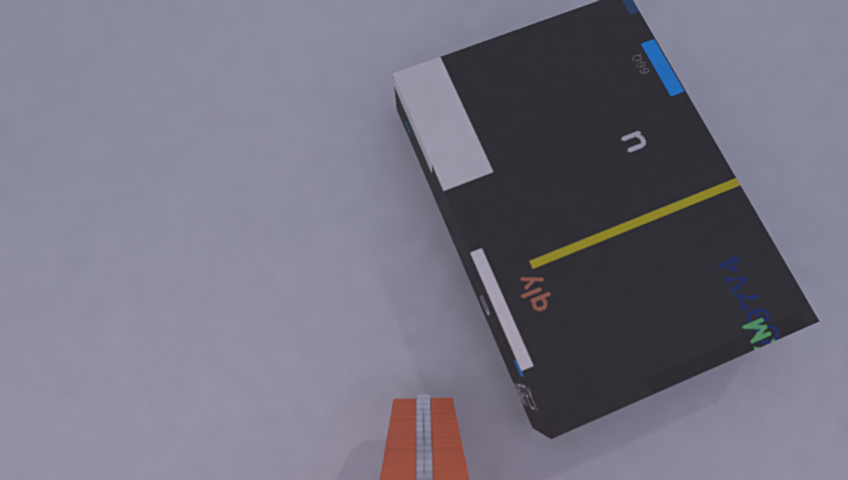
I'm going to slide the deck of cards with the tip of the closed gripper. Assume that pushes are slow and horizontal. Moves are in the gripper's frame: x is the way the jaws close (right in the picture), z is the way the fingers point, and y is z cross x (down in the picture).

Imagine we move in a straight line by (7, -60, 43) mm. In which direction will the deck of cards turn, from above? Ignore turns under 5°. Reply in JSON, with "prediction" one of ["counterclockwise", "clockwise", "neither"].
{"prediction": "clockwise"}

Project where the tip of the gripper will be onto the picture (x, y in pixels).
(445, 122)

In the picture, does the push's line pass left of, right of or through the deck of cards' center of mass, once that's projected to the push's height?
Left of it
